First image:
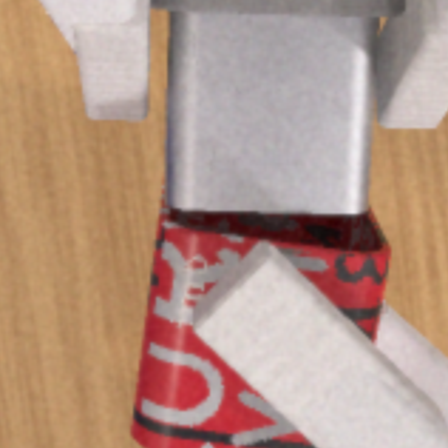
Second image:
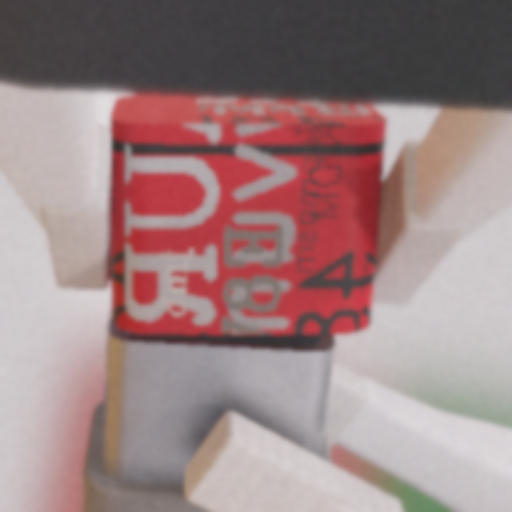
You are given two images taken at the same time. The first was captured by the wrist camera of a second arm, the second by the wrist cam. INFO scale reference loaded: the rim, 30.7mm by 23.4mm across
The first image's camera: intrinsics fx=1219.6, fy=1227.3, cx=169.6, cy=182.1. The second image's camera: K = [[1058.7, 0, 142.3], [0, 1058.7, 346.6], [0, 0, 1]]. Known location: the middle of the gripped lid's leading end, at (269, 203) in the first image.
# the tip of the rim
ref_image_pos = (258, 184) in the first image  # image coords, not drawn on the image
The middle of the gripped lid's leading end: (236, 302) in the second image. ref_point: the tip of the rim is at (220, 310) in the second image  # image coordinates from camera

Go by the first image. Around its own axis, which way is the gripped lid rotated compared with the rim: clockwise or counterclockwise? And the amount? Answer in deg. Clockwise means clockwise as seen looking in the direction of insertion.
Counterclockwise, 1 degree
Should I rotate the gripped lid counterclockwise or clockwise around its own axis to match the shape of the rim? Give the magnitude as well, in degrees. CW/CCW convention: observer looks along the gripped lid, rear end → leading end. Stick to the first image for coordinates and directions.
Clockwise, 1 degree
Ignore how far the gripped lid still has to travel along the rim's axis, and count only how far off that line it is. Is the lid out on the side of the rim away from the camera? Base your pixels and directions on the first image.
No
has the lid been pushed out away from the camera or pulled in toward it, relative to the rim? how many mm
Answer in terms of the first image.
pulled in toward the camera, 2.0 mm
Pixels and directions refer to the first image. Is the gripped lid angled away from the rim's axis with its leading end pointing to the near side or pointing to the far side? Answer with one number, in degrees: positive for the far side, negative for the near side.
-2
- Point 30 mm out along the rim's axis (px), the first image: (248, 413)
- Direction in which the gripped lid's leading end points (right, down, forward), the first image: [0.13, -0.96, -0.24]
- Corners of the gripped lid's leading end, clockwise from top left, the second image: (117, 273), (344, 274), (377, 336), (109, 334)
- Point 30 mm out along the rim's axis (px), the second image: (237, 96)
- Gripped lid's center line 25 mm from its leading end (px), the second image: (242, 119)
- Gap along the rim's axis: 2.0 mm
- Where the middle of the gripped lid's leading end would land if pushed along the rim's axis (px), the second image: (235, 314)
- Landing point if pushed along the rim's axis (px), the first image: (270, 187)
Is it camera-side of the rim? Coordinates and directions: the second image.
Yes.
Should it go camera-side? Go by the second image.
No.
